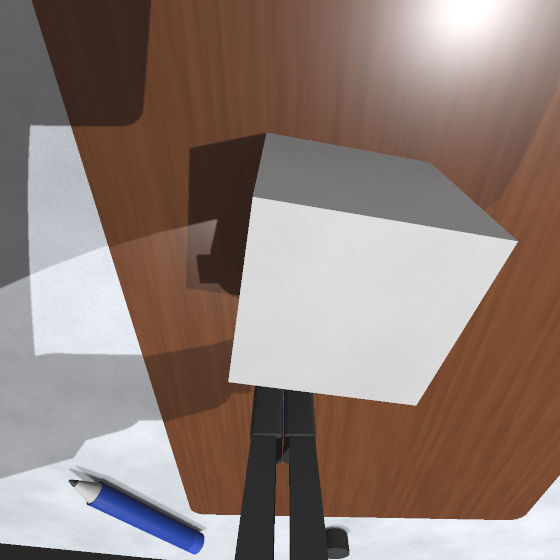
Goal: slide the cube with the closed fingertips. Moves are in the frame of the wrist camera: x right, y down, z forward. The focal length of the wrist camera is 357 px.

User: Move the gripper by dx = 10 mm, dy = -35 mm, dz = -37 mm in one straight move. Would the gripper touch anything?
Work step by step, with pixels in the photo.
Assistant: Path of the gripper's tip: (283, 394) to (324, 306)
Height above the table: 24 mm to 35 mm
After 25 mm, a finger hits the cube at (338, 395).
Answer: Yes

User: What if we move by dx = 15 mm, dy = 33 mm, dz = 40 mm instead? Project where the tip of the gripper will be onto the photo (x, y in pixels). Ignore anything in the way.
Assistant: (314, 436)

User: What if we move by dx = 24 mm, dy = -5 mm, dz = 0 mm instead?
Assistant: (348, 380)

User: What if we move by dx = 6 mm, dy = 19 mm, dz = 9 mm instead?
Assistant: (297, 434)
